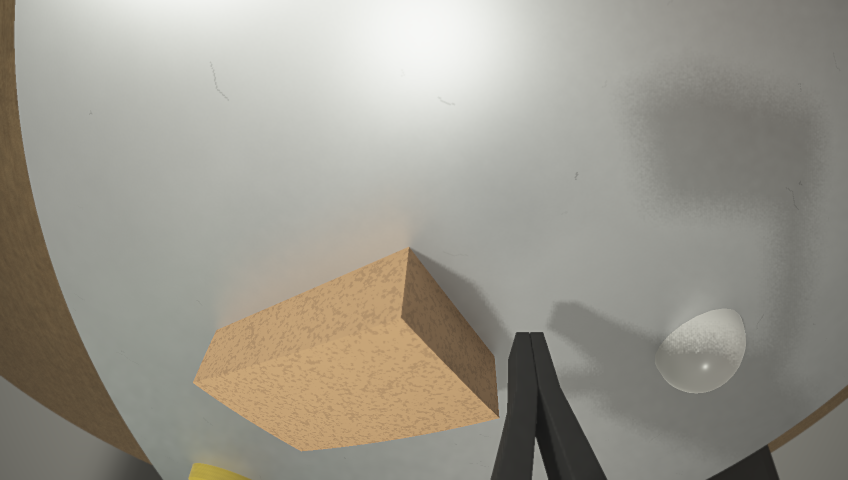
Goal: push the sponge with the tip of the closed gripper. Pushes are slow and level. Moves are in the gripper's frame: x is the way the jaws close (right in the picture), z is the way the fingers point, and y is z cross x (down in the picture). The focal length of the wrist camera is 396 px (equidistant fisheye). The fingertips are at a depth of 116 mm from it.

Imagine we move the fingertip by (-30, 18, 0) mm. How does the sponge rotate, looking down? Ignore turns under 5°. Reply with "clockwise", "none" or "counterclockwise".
none

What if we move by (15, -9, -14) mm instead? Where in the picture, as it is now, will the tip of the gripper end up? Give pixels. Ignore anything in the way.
(590, 365)

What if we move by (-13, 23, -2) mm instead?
(475, 388)

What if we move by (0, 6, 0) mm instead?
(521, 358)

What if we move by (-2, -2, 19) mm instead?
(513, 297)
